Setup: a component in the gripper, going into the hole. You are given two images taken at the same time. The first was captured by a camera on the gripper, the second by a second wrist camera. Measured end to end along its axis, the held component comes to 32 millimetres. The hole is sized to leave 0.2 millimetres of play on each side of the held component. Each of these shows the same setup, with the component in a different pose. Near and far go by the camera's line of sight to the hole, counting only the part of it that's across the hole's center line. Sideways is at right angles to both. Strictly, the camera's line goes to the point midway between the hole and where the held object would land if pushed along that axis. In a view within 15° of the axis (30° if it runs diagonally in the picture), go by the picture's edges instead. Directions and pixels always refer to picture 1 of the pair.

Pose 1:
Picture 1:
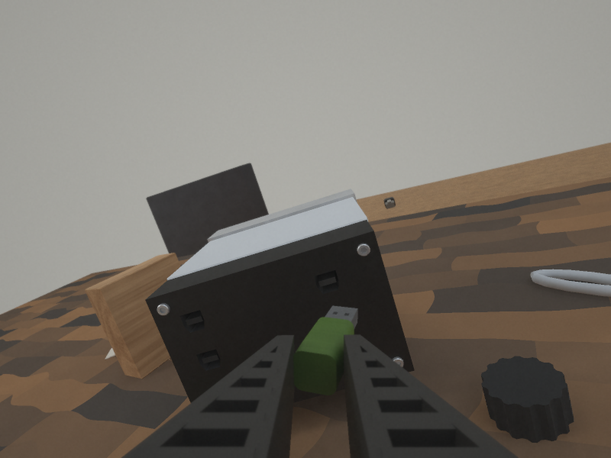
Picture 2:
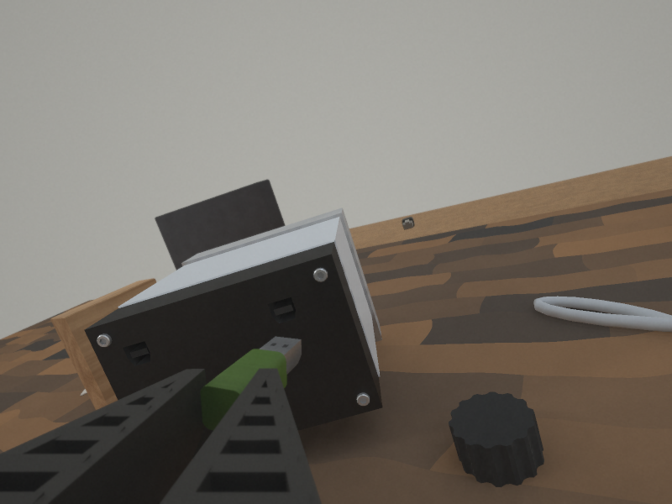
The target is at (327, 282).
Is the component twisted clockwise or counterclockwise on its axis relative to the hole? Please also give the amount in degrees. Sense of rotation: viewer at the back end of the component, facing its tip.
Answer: clockwise, 17°
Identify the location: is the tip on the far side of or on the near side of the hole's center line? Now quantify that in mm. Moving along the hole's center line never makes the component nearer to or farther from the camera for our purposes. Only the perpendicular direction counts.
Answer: far side, 4 mm
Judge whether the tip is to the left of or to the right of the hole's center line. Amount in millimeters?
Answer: right, 5 mm
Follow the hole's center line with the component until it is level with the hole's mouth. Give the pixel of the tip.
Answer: (341, 291)

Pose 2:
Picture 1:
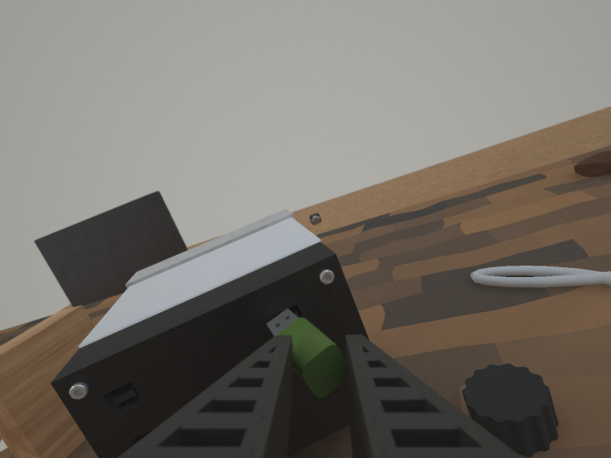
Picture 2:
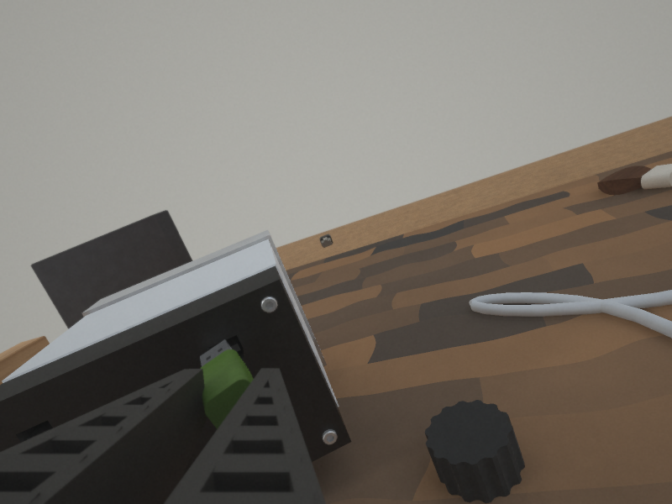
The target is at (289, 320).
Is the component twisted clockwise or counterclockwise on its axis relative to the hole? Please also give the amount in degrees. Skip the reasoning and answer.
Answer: counterclockwise, 8°
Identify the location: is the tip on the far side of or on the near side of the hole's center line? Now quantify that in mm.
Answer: 0 mm
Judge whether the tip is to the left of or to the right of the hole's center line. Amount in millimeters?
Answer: left, 3 mm
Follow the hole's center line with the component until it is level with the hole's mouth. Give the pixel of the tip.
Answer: (282, 323)

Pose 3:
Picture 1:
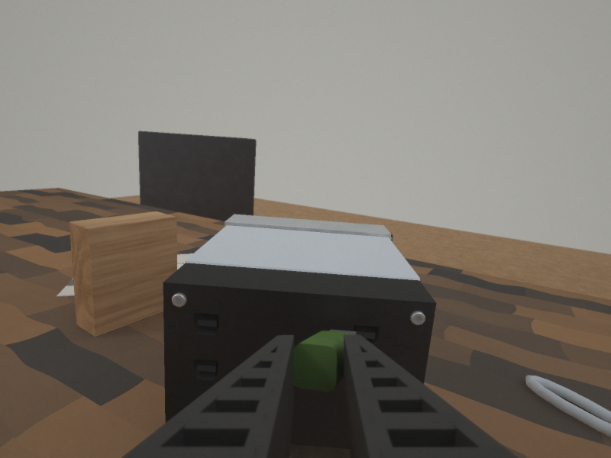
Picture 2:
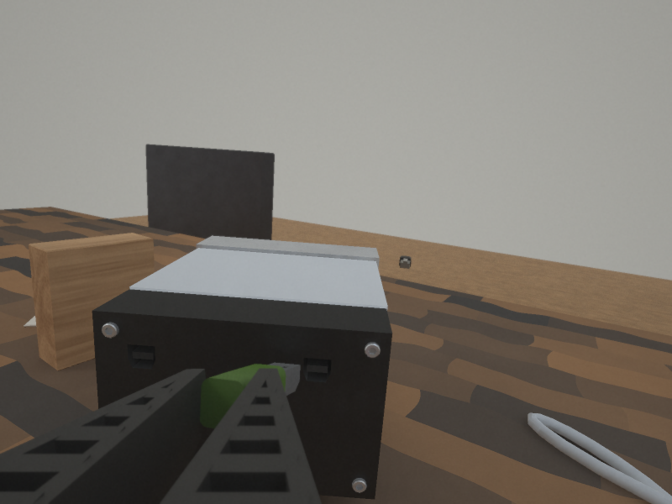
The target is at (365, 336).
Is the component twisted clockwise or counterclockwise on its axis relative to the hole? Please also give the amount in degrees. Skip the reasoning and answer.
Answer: counterclockwise, 5°
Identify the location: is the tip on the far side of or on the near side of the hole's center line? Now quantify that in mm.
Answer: near side, 3 mm
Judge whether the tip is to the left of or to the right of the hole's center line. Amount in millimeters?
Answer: left, 7 mm
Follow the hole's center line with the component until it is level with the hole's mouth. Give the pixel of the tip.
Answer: (342, 331)

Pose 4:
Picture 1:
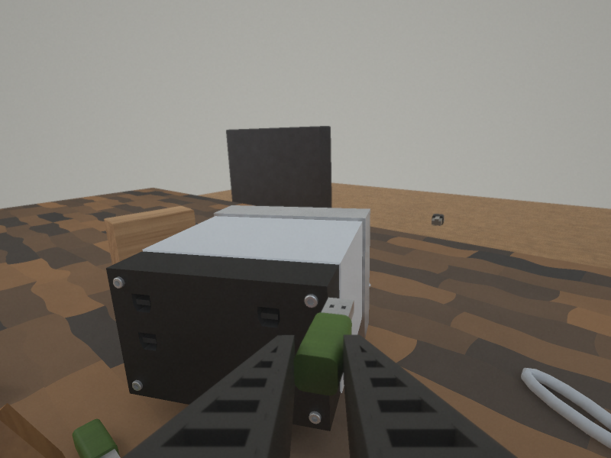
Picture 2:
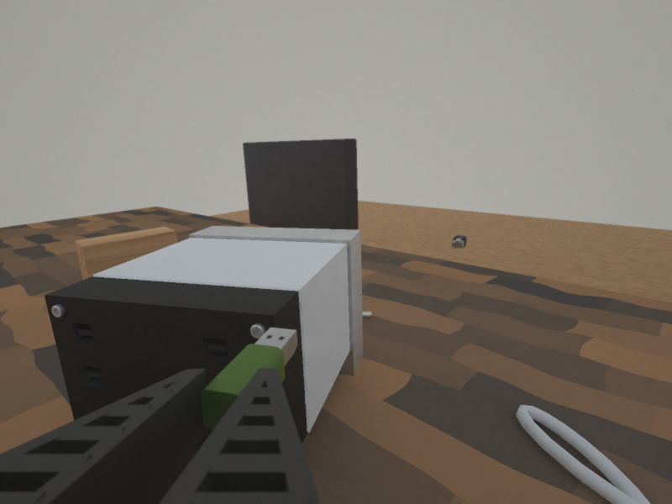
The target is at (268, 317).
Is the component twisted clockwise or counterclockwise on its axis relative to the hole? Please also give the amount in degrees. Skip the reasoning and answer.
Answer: 0°
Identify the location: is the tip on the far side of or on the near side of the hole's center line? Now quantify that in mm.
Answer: near side, 21 mm
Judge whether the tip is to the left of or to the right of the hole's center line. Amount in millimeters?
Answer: right, 19 mm
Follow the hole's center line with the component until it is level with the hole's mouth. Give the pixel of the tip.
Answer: (344, 300)

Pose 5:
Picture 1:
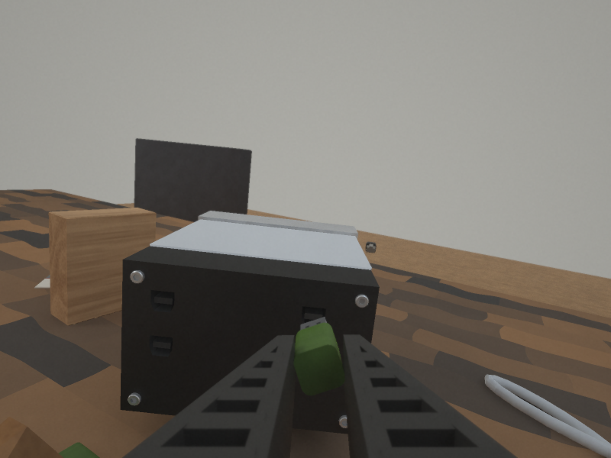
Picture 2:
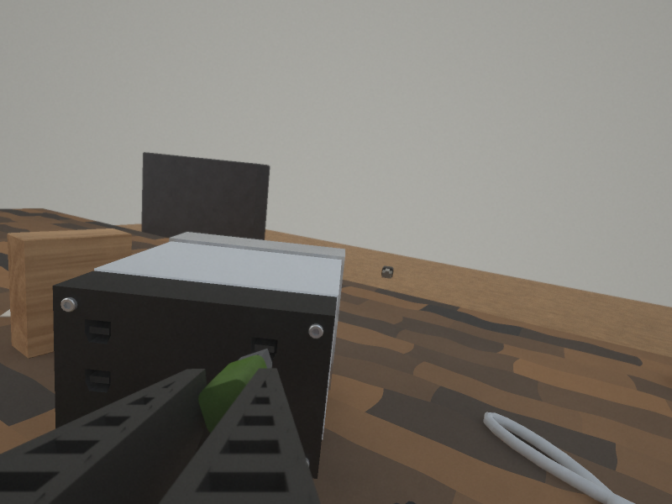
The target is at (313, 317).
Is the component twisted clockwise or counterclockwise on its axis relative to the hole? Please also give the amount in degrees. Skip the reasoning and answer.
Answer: counterclockwise, 24°
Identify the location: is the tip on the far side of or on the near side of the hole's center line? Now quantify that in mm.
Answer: near side, 1 mm
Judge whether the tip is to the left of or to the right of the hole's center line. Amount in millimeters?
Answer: right, 1 mm
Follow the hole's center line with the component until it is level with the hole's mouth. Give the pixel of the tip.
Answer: (316, 315)
